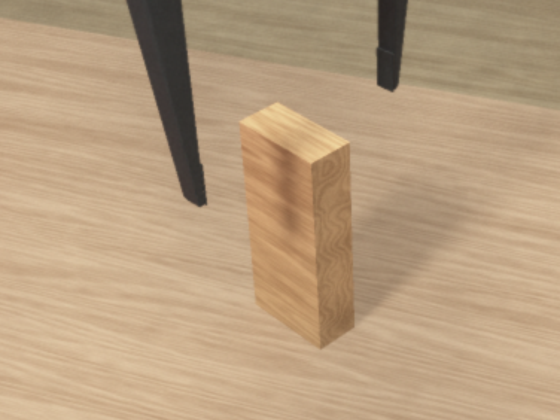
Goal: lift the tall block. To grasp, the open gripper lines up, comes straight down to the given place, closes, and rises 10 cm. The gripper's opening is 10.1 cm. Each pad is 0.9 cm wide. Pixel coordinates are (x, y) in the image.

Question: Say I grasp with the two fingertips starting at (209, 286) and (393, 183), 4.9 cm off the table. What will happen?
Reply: It's held firmly, and lifts cleanly.
